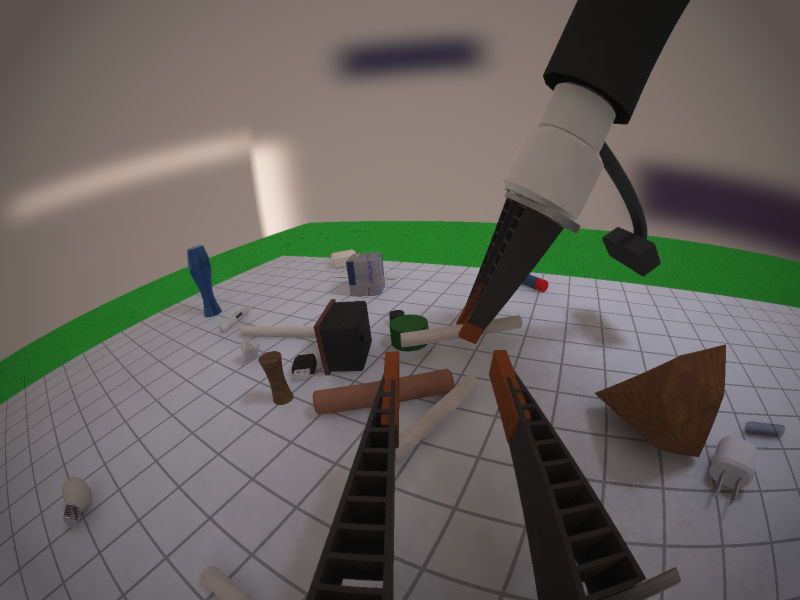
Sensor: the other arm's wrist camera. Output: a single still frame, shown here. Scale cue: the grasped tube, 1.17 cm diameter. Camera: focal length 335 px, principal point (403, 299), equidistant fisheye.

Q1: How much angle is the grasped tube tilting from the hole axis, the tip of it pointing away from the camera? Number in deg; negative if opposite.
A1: -11
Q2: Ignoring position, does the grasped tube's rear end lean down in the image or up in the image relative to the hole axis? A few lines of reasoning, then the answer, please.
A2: Tip at (401, 340)
50 mm back along its center line: (460, 331)
If it were straight, that would be at (462, 337)
The difference has a component of 6.1 px up in the image
At about 1.21 px/mm, that's 6.1 / 1.21 = 5.0 mm
Its rear end leans asin(5.0 / 50) = 6° that way, so its tip points down in the image
So: up
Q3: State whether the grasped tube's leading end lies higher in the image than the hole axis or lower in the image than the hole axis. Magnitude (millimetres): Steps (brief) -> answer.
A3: Tip at (401, 340), hole at (361, 341)
Gap along the axis ≈ 32.4 mm
Pushed straight in, it lands at (362, 342)
Its miss has a component of 0.4 px down in the image
Scale that way ≈ 1.21 px/mm
Offset = 0.4 / 1.21 = 0.3 mm
So: lower, 0.3 mm
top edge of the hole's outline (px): (361, 334)
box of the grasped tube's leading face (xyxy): [399, 333, 402, 347]
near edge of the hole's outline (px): (360, 341)
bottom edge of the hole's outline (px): (362, 349)
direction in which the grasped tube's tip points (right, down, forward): [-0.98, 0.13, -0.12]
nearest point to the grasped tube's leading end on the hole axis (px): (401, 340)
